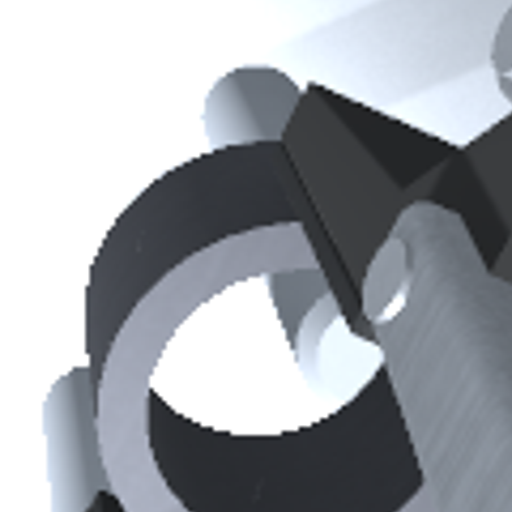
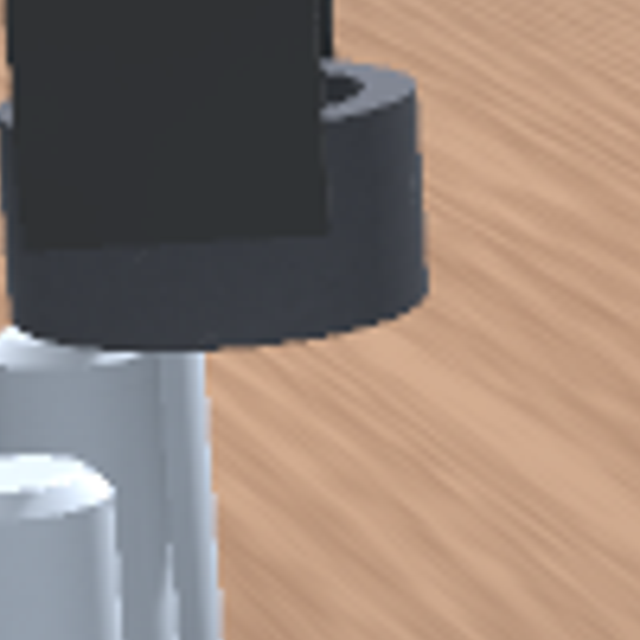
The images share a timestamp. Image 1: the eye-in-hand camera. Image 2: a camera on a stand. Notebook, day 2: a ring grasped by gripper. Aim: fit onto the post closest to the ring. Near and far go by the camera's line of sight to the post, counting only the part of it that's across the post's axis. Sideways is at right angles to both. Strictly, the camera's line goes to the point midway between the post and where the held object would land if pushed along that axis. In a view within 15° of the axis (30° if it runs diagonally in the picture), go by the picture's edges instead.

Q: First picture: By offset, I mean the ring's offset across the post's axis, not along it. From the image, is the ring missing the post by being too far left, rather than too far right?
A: Yes
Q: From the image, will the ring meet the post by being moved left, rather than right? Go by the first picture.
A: No
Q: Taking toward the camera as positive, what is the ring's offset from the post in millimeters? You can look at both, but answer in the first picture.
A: 8.3 mm
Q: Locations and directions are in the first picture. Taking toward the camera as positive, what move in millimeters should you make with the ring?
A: -8.3 mm
